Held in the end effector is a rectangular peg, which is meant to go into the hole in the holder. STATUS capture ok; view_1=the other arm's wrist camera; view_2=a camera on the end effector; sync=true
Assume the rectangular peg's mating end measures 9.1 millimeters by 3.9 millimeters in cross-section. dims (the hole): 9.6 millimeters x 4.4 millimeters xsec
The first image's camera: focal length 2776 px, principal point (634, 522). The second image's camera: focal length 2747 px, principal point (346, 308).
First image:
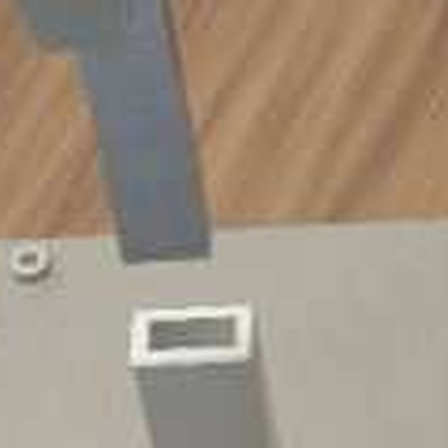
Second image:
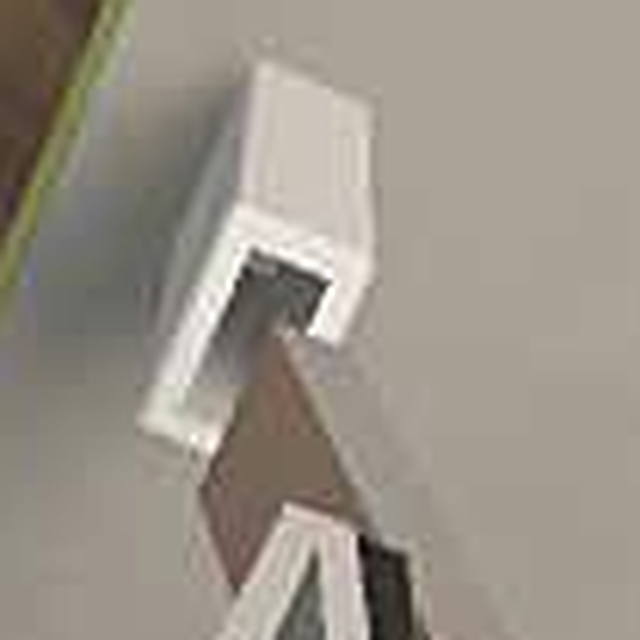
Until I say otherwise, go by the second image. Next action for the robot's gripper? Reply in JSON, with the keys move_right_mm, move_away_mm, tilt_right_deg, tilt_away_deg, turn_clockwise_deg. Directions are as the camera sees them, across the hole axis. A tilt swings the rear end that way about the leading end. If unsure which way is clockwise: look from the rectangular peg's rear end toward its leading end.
{"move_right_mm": -1.1, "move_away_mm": 0.5, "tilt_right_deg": -12, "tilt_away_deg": -2, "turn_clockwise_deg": 0}
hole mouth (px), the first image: (192, 333)
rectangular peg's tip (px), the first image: (169, 254)
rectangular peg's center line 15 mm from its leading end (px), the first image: (144, 131)
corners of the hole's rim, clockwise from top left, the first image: (148, 320), (238, 315), (236, 346), (146, 351)
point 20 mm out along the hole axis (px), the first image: (163, 201)
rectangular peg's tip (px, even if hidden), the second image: (270, 417)
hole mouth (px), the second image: (253, 346)
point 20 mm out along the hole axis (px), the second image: (238, 492)
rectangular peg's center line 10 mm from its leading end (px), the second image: (310, 506)
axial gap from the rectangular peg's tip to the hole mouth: 11.4 mm
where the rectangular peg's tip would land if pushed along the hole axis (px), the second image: (276, 340)
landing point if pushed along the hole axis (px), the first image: (185, 327)
